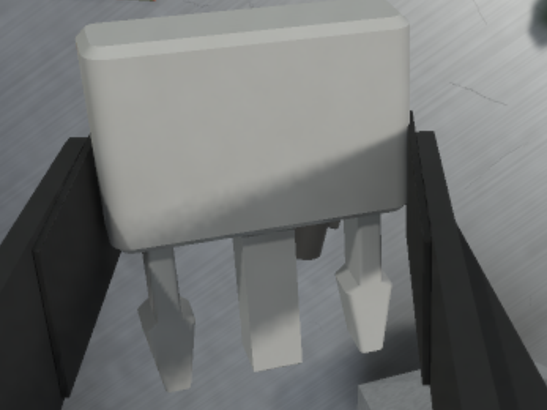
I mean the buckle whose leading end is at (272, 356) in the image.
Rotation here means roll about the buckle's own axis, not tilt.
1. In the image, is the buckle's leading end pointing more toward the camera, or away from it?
away
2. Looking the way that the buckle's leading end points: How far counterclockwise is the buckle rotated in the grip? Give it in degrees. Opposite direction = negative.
17
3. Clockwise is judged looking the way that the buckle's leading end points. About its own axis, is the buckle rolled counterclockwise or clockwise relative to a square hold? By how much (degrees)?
counterclockwise, 17°
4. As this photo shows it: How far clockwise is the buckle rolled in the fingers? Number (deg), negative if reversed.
-17
